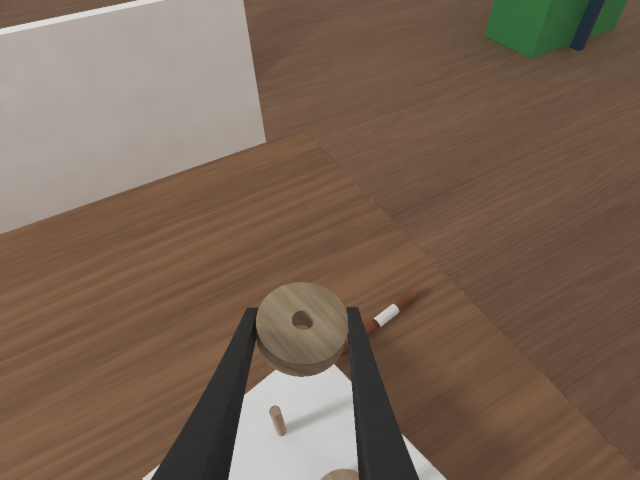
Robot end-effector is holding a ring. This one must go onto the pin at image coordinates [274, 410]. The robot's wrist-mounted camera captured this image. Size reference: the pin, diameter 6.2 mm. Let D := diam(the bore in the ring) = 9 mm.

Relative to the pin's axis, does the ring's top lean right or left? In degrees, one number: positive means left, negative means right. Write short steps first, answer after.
Leading end at (301, 334)
10 mm back along its center line: (302, 321)
If it were straight, that would be at (299, 322)
The difference has a component of 3.4 px right
At about 2.51 px/mm, that's 3.4 / 2.51 = 1.4 mm
Its top leans asin(1.4 / 10) = 8° that way, so its leading end points left
So: -8

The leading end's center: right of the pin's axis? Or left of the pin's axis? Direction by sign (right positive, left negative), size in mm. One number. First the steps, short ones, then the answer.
Leading end at (301, 334), pin at (274, 410)
Gap along the axis ≈ 74.5 mm
Pushed straight on, it lands at (310, 399)
Its miss has a component of 37.4 px right
Scale that way ≈ 1.84 px/mm
Offset = 37.4 / 1.84 = 20.3 mm
So: 20.3
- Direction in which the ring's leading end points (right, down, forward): [-0.10, 0.67, 0.74]
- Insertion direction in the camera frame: [0.03, 0.66, 0.75]
